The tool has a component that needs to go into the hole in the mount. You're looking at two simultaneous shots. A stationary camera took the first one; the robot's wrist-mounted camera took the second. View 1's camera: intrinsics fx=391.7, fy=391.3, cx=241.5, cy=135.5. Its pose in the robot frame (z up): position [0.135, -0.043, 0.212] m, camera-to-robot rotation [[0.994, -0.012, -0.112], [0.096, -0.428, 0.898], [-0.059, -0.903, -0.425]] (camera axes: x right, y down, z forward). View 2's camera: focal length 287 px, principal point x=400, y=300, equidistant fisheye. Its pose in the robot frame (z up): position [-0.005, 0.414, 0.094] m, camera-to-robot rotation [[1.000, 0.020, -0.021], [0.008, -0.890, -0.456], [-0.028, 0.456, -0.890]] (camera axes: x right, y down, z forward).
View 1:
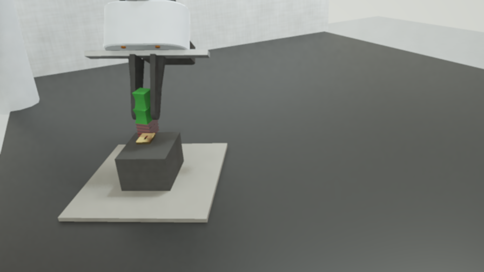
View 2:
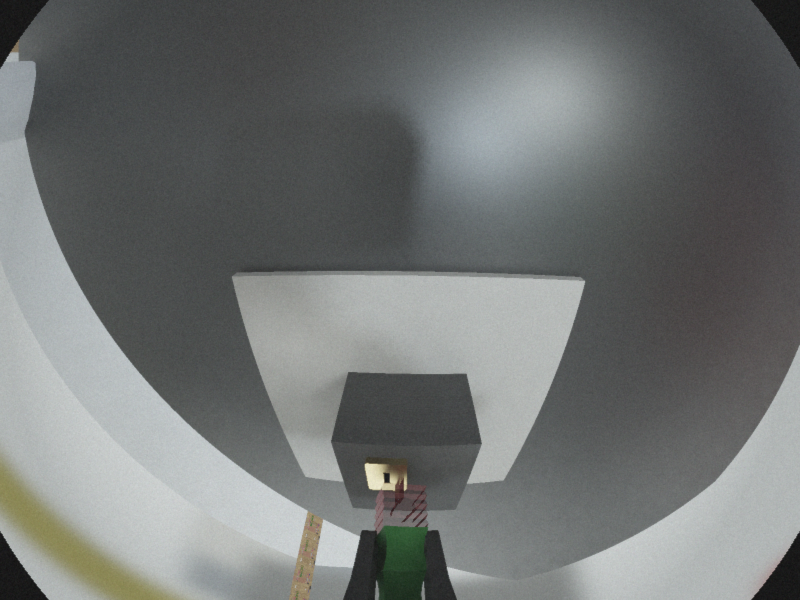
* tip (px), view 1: x=149, y=137
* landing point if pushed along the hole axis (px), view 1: x=149, y=138
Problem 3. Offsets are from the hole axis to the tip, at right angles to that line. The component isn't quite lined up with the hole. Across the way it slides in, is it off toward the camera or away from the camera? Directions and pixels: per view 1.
toward
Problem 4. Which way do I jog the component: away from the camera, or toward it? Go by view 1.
away
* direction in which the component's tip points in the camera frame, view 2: [0.00, -0.50, 0.87]
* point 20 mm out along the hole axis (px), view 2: x=383, y=527
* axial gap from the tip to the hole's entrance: 0.3 mm
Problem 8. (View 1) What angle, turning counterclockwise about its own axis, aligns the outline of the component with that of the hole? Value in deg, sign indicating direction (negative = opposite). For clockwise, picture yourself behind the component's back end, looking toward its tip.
12
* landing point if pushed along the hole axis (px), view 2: x=399, y=480
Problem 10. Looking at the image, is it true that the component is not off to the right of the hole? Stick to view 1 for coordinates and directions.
No
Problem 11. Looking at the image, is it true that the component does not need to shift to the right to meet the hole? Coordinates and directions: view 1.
Yes
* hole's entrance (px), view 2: x=386, y=478
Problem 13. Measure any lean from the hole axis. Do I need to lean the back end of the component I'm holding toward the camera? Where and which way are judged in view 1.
No.
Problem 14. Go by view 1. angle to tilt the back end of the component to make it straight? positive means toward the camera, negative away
-3°
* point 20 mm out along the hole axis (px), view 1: x=142, y=119
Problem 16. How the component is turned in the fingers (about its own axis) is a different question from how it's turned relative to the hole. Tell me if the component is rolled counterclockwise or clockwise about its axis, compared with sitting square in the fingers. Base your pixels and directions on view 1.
clockwise
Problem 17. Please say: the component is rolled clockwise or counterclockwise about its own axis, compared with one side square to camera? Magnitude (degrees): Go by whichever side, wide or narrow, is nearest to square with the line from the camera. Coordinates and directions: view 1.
Unclear from this view: probably between 43 degrees clockwise and 13 degrees counterclockwise. A closer look or another angle would help.
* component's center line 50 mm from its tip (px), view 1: x=142, y=92
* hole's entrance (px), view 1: x=145, y=137
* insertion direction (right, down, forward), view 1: [0.06, 0.90, 0.42]
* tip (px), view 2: x=399, y=481
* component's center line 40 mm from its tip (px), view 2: x=399, y=585
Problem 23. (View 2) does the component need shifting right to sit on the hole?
no
